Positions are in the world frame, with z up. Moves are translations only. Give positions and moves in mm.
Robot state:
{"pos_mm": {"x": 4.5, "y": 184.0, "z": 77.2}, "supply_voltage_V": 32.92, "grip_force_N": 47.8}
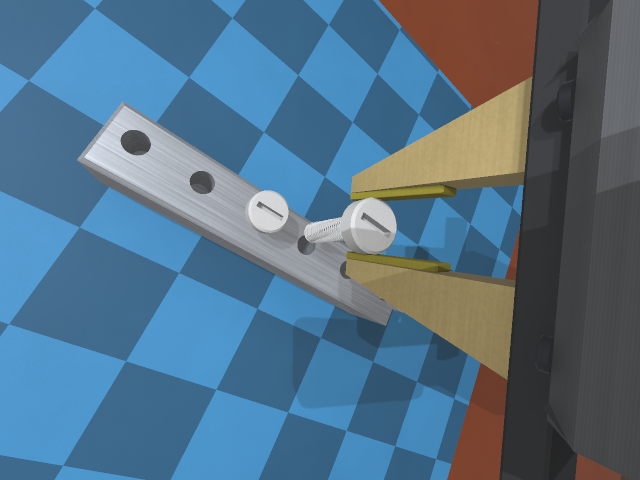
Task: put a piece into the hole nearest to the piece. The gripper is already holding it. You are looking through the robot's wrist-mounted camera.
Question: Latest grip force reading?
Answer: 47.8 N
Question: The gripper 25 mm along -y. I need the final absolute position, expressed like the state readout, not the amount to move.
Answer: {"x": 4.5, "y": 159.0, "z": 77.2}
